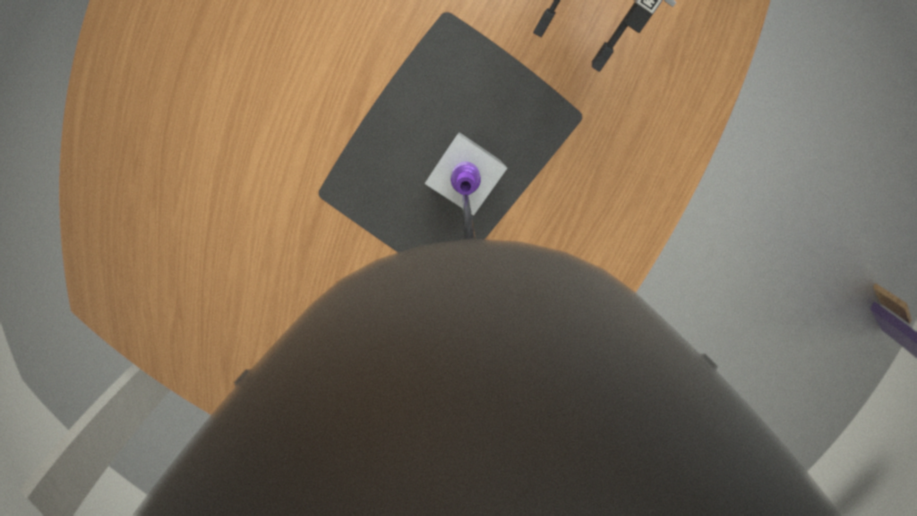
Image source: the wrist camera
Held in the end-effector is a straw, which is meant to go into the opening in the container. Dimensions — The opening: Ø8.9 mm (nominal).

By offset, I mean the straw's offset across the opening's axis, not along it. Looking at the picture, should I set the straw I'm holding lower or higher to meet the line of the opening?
higher
